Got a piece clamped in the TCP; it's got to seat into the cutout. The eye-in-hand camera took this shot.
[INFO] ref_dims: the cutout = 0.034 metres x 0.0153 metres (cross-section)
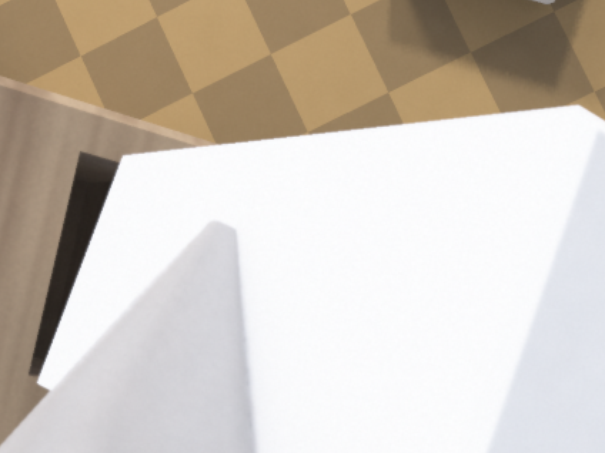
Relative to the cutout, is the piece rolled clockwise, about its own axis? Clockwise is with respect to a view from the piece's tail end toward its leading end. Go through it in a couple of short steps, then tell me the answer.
Across its leading end, its midline runs from (86, 390) to (163, 184)
Matched to the cutout, that would run from (100, 393) to (149, 180)
So it's rolled about 8° clockwise
Answer: Yes
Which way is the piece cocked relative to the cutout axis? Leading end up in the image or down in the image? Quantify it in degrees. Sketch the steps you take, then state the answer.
Leading end at (125, 286)
50 mm back along its center line: (293, 319)
If it were straight, that would be at (293, 319)
The difference has a component of 0.0 px down in the image
At about 9.73 px/mm, that's 0.0 / 9.73 = 0.0 mm
Its tail end leans asin(0.0 / 50) = 0° that way
Answer: 0°
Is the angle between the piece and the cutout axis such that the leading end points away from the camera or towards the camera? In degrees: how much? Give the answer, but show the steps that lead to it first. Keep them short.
Leading end at (125, 286)
50 mm back along its center line: (293, 319)
If it were straight, that would be at (293, 319)
The difference has a component of 0.0 px towards the camera
At about 8.5 px/mm, that's 0.0 / 8.5 = 0.0 mm
Its tail end leans asin(0.0 / 50) = 0° that way
Answer: 0°
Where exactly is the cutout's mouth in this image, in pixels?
(102, 274)
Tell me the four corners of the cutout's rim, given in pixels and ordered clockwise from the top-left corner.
(79, 150), (172, 178), (123, 393), (28, 375)
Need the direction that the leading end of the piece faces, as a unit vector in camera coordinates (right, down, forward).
[-0.45, -0.10, 0.89]
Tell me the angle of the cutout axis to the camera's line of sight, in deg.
19°
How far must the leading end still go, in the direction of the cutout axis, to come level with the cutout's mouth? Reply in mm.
10.1 mm
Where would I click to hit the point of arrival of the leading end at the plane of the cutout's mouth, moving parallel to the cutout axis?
(101, 282)
